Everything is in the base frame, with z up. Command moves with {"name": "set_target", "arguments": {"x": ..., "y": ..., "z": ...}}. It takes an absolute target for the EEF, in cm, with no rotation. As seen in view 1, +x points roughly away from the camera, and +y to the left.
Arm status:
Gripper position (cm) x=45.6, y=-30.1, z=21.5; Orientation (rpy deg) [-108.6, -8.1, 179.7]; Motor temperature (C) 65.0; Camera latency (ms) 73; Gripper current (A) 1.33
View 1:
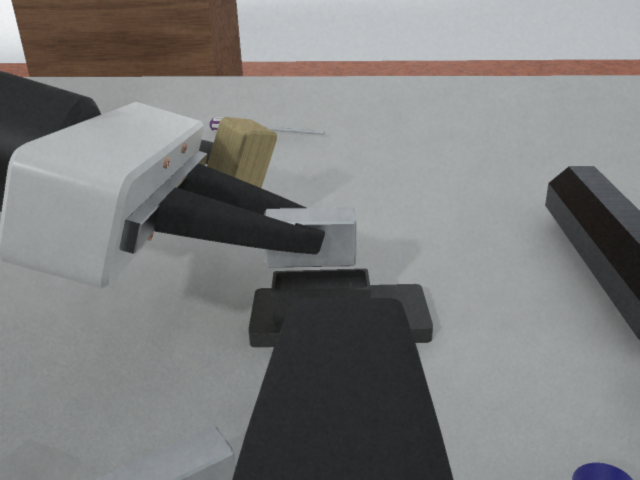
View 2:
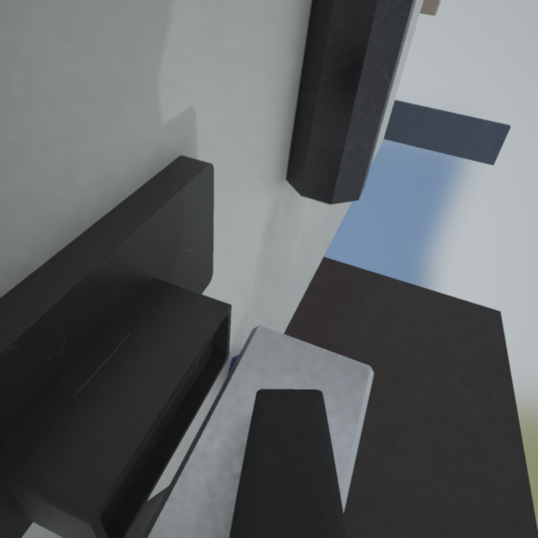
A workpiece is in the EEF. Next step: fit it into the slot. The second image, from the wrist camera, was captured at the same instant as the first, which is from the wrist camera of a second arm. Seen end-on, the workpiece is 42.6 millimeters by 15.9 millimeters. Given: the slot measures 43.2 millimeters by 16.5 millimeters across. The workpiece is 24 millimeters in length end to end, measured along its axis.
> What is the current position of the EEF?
x=45.6, y=-30.1, z=21.5
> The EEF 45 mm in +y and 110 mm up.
{"name": "set_target", "arguments": {"x": 45.6, "y": -25.6, "z": 32.5}}
